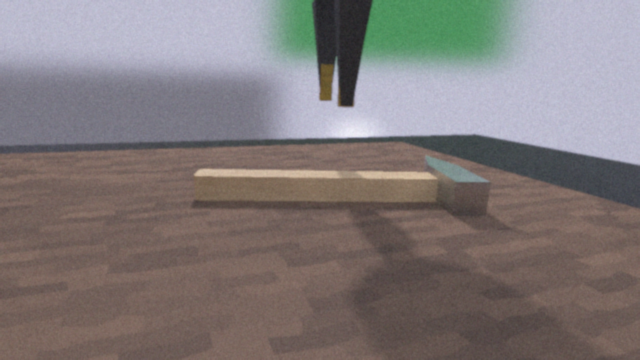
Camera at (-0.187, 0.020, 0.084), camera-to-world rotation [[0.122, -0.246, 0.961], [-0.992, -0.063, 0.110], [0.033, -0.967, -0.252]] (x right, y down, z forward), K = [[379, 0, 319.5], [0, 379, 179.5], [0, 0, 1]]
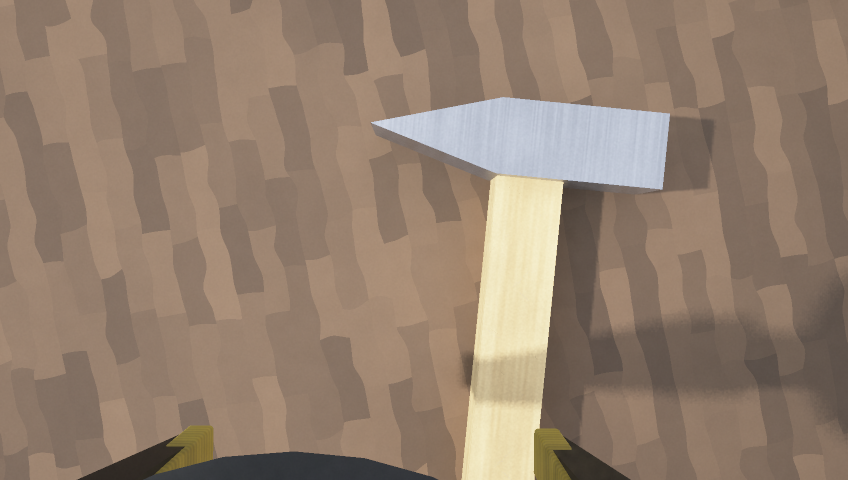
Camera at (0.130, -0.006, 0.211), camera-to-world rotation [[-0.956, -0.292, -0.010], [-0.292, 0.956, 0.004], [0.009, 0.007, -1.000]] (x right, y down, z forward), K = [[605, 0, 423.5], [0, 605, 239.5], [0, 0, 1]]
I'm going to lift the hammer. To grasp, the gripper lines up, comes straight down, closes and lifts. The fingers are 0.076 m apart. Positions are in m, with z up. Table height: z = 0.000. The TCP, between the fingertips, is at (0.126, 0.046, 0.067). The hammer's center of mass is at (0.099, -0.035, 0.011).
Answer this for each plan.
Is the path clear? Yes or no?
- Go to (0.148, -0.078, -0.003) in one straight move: No
